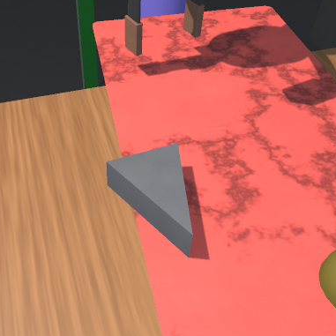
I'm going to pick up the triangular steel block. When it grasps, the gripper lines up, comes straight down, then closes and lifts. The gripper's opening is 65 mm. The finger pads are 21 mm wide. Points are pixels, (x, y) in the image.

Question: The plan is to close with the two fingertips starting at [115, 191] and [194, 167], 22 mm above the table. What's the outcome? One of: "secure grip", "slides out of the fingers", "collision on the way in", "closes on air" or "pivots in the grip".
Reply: secure grip
